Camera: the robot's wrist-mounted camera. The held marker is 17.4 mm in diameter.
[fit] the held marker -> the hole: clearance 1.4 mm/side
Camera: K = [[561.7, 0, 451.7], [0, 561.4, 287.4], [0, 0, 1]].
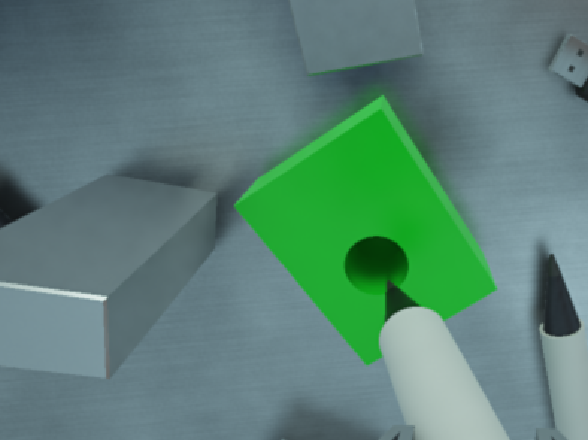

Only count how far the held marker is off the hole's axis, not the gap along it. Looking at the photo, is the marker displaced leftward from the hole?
No
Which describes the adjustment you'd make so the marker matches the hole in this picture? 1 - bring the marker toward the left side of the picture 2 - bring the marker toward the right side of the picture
1
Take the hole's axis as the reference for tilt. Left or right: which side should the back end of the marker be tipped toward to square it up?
Left
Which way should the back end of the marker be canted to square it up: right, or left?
It should be canted left.
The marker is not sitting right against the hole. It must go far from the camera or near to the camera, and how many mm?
Near to the camera, by 1 mm.
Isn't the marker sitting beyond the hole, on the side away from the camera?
Yes
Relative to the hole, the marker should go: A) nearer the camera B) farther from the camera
A
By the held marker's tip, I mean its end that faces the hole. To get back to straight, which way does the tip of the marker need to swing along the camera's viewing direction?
Away from the camera
